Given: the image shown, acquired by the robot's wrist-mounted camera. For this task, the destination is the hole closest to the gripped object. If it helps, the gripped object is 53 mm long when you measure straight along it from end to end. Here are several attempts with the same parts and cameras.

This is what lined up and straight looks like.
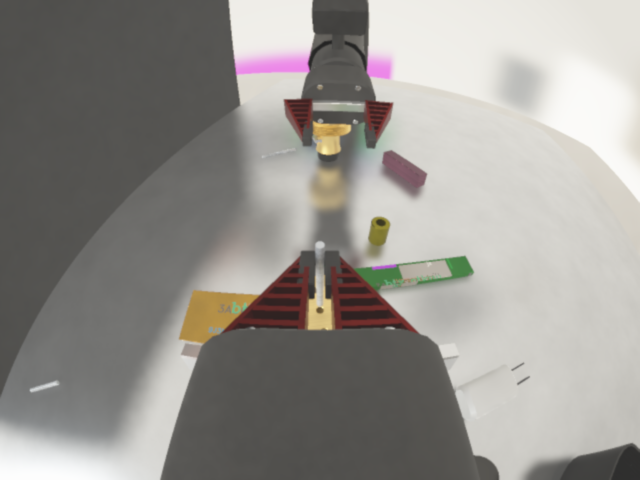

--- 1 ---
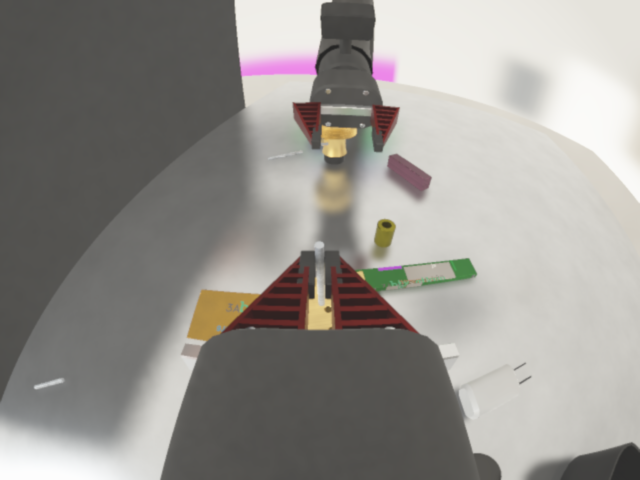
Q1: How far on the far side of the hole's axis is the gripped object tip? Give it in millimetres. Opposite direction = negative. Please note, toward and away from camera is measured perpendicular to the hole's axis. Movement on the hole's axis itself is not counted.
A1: -2.4
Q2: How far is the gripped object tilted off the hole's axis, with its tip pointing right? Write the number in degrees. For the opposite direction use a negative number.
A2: 1
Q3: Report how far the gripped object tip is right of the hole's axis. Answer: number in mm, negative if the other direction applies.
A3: -4.2

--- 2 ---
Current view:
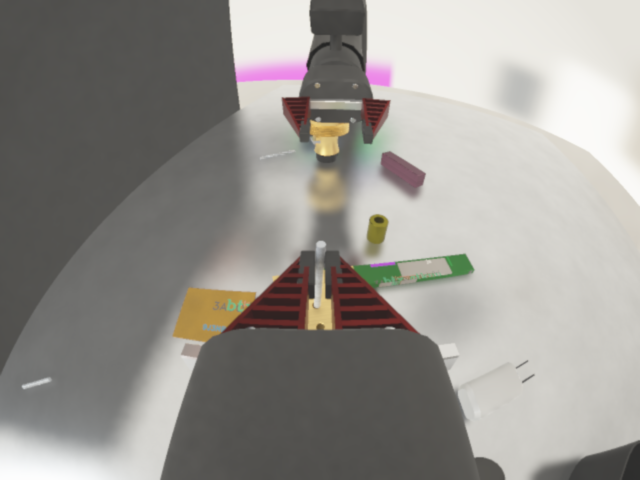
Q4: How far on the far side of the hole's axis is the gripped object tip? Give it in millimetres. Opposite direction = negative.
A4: -1.5
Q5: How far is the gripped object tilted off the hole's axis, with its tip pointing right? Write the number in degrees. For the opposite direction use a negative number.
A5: -2
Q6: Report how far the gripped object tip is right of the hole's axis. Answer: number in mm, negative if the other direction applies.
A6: 0.6

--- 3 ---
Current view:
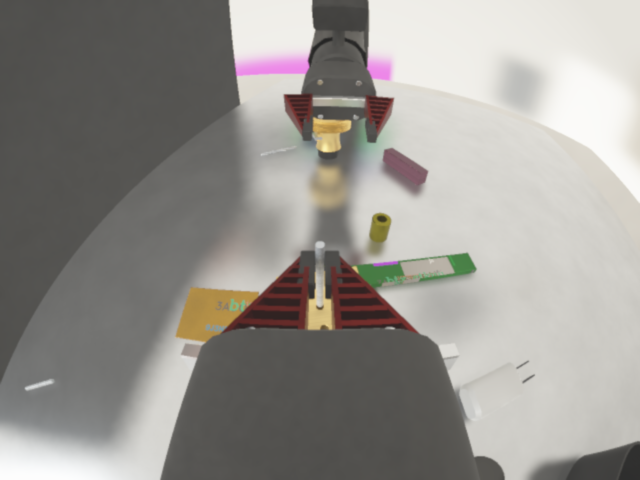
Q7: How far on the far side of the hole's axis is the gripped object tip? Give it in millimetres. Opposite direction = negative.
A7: 0.1
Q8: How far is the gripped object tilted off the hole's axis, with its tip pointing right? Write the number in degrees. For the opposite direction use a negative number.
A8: 0
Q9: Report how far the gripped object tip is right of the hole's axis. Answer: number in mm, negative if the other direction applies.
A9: -0.1

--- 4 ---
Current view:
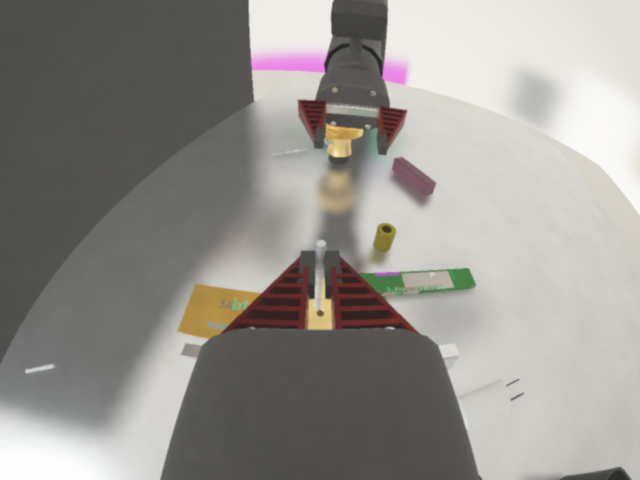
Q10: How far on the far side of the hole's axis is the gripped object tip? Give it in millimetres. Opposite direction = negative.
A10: -1.7
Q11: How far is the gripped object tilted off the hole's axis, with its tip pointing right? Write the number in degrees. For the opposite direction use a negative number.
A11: 0
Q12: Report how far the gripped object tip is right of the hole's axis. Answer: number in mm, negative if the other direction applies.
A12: -2.1

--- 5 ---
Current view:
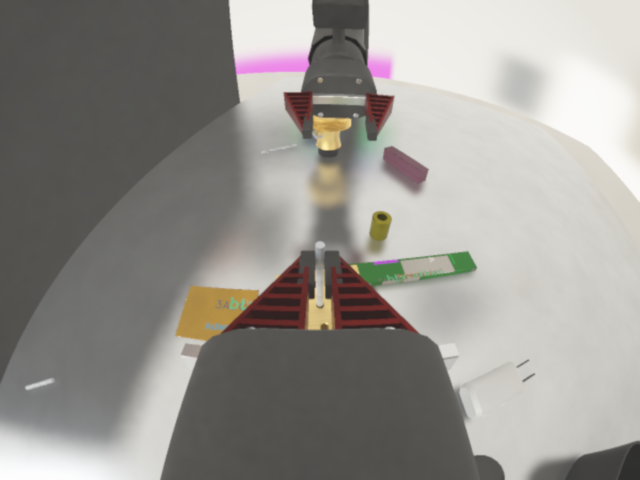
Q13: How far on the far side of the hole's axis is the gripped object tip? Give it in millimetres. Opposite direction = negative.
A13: -0.2
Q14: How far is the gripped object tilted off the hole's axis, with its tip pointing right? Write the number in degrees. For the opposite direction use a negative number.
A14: 0
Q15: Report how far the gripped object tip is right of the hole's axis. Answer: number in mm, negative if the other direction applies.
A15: -0.3

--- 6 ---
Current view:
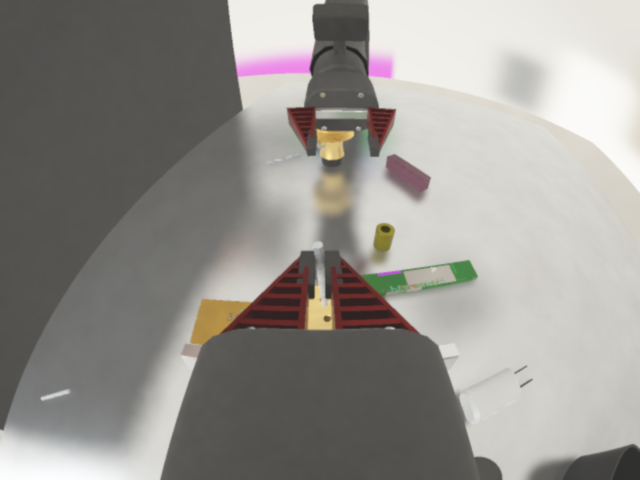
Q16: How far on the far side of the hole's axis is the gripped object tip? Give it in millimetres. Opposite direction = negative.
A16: 2.6
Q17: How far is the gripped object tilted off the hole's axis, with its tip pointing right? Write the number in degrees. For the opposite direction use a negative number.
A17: 3
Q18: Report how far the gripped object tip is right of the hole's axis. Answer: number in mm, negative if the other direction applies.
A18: -1.3

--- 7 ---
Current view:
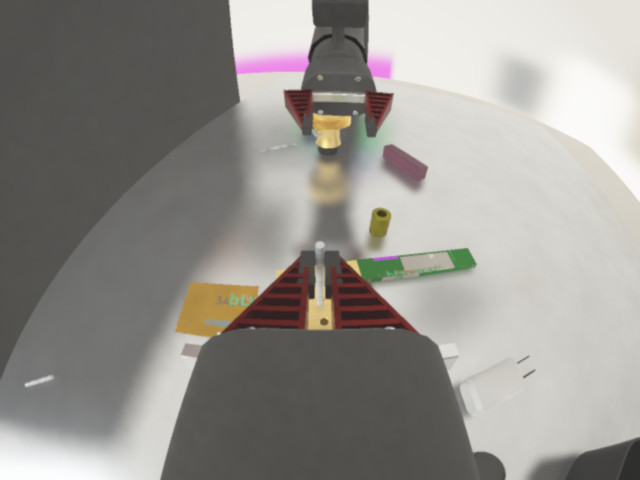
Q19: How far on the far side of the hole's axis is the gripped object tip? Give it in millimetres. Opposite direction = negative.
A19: -2.9
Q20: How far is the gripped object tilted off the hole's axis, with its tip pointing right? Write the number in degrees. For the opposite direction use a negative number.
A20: 0
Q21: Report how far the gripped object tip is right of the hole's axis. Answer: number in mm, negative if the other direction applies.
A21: 0.0
